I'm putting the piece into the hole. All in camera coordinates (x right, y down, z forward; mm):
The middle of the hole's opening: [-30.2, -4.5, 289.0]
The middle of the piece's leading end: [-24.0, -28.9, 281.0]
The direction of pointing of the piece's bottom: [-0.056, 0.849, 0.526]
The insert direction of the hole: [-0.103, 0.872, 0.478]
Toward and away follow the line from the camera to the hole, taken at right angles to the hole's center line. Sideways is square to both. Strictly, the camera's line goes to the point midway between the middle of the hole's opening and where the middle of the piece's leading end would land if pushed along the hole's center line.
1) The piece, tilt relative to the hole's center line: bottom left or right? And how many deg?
right, 3 degrees

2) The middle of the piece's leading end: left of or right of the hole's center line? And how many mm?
right, 3.8 mm

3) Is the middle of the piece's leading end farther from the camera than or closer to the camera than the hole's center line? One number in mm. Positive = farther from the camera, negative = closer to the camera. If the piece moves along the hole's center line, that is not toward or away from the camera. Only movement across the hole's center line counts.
4.5

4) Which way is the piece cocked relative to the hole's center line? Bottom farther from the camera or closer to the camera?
farther
